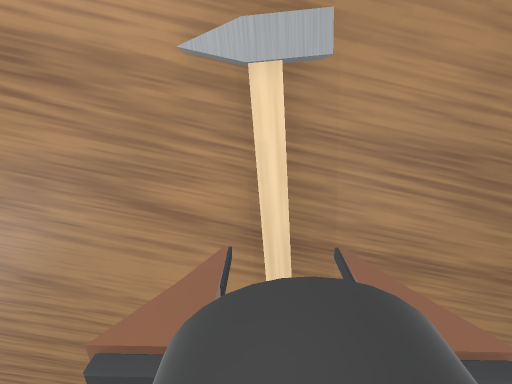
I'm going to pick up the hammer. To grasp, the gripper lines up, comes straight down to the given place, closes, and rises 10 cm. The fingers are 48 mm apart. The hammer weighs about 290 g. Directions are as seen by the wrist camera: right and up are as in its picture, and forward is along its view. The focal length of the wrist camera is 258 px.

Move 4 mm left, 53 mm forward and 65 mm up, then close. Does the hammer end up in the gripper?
Yes

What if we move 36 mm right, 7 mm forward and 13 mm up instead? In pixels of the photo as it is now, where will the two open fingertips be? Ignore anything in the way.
(305, 221) and (402, 222)

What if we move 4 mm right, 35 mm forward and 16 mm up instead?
(243, 211) and (322, 212)

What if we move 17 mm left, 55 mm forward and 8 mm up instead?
(215, 221) and (284, 221)

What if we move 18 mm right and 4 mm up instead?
(270, 243) and (373, 244)

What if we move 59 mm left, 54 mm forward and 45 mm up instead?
(152, 167) and (222, 167)

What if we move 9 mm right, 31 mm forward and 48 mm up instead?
(252, 158) and (333, 158)

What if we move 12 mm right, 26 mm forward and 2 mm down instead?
(256, 244) and (340, 245)
